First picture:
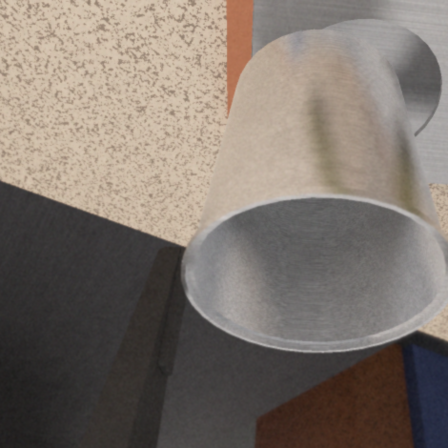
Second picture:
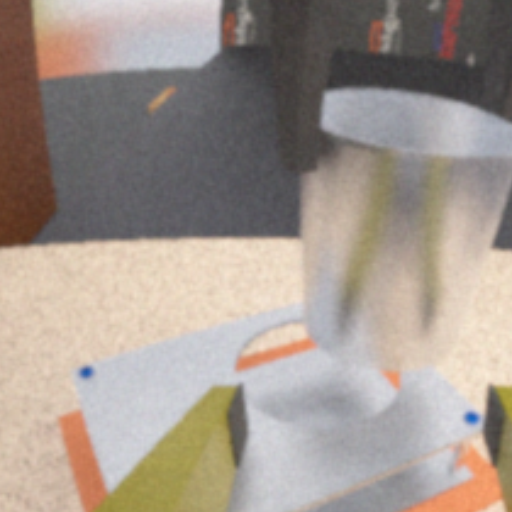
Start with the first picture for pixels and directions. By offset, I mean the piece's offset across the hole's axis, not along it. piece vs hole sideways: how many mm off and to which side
13.8 mm, left

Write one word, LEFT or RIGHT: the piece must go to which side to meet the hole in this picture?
RIGHT

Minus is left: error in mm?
-13.8 mm

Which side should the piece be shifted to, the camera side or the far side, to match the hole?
The far side, 14.2 mm.
